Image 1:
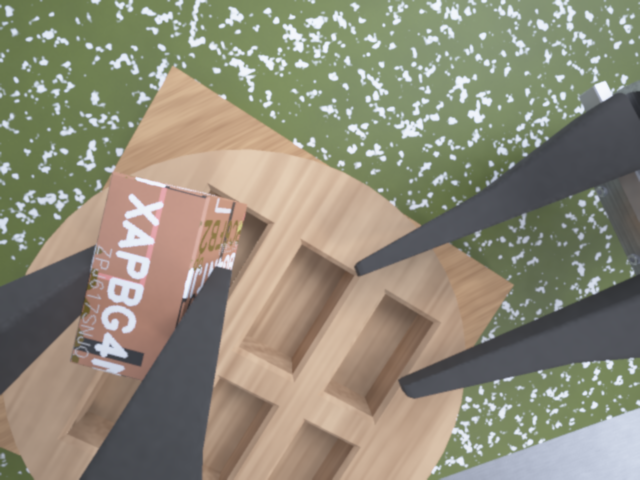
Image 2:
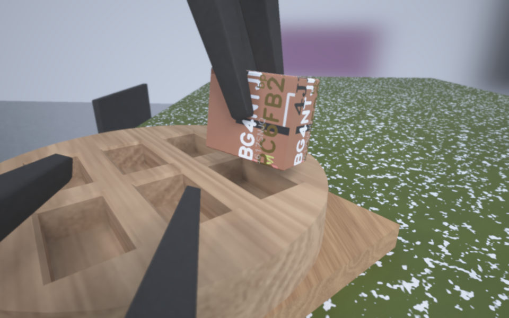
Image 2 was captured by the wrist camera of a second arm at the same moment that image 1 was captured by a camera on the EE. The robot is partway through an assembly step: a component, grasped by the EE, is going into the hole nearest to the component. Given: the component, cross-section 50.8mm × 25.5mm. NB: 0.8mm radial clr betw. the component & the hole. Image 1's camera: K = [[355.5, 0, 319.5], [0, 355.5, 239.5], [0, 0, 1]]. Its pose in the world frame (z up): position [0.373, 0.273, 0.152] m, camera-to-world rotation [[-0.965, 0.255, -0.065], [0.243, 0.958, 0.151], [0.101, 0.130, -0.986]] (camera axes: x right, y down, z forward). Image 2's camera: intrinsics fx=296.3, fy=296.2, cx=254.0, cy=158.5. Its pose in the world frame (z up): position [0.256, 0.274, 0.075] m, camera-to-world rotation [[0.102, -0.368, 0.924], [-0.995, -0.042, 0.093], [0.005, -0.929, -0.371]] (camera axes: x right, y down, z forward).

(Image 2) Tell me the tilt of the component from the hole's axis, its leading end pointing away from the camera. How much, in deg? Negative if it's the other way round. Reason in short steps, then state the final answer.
If it were straight, the component would be seen about 69° from end-on
It's seen about 74° from end-on
Its tail end leans 74 - 69 = 5° away from the camera, so its leading end points toward the camera
So: -5

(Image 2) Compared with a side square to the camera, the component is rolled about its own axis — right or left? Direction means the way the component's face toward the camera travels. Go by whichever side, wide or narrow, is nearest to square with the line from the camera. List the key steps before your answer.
Across its leading end, its midline runs from [221, 144] to [294, 166]
Square to the camera, that would run from [211, 148] to [298, 159]
So it's rolled about 33° left
So: left

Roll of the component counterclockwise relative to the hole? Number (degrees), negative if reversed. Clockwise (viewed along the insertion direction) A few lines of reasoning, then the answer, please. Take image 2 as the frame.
Across its leading end, its midline runs from [221, 144] to [294, 166]
Matched to the hole, that would run from [230, 142] to [285, 168]
So it's rolled about 17° counterclockwise
So: +17

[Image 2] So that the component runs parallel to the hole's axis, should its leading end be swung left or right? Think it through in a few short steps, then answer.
Leading end at [254, 154]
30 mm back along its center line: [261, 100]
If it were straight, that would be at [255, 100]
The difference has a component of 6.3 px right
At about 1.9 px/mm, that's 6.3 / 1.9 = 3.3 mm
Its tail end leans asin(3.3 / 30) = 6° that way, so its leading end points left
So: right

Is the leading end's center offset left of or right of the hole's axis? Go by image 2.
right

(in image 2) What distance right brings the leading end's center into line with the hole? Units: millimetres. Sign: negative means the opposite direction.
-2.5
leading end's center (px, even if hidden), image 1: [199, 261]
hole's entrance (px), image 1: [206, 262]
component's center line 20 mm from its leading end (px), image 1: [176, 268]
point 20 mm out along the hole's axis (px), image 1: [194, 272]
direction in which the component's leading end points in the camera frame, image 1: [0.02, -0.06, 1.00]
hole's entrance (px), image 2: [250, 172]
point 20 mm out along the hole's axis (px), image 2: [250, 139]
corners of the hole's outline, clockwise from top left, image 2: [207, 163], [242, 154], [300, 181], [261, 196]
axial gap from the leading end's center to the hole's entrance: 11.3 mm
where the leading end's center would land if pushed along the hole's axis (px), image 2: [254, 172]
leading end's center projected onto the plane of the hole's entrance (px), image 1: [205, 255]
